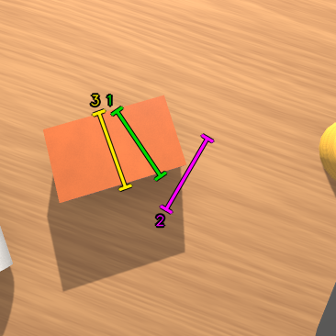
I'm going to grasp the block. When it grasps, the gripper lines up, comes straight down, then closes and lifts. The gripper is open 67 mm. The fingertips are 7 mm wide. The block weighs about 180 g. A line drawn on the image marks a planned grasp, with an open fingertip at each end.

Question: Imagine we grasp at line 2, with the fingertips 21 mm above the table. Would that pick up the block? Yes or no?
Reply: No
